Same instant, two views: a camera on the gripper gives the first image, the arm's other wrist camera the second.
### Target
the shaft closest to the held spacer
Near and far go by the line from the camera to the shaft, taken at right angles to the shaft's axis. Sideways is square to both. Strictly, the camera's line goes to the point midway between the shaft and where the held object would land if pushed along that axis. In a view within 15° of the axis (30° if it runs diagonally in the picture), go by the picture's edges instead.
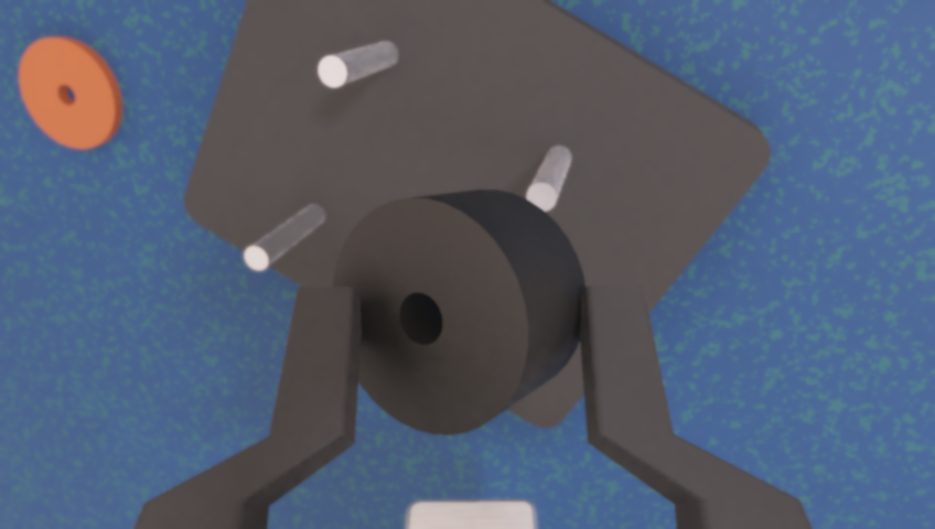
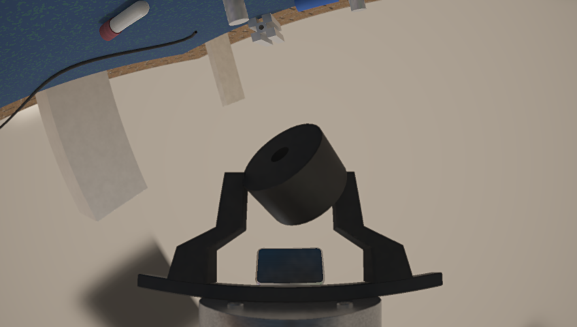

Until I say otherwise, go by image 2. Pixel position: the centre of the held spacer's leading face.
(279, 154)

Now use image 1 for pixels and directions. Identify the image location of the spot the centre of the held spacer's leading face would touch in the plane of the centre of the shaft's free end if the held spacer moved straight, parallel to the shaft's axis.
(533, 202)

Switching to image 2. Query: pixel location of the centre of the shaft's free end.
(238, 22)

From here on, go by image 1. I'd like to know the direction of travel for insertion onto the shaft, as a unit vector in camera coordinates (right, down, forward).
[0.23, -0.39, 0.89]

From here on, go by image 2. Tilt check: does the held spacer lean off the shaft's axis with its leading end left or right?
left

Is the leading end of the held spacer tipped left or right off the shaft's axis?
left

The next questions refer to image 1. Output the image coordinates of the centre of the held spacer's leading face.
(490, 292)

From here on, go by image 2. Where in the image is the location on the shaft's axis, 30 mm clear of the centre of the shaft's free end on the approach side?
(259, 98)

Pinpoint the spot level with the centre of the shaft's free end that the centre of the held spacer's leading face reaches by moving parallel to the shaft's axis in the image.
(243, 19)

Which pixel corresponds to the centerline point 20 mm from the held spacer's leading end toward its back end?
(306, 187)

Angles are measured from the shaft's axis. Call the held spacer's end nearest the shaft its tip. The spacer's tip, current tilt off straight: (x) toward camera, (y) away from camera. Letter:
x

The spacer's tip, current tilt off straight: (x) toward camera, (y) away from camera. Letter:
x

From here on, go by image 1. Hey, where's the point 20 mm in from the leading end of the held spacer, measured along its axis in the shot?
(424, 317)

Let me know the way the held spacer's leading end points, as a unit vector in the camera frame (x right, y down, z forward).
[0.54, -0.16, 0.83]

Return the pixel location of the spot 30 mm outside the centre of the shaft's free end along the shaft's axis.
(522, 240)

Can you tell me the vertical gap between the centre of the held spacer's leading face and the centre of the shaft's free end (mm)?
52.6 mm

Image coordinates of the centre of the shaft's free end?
(541, 197)
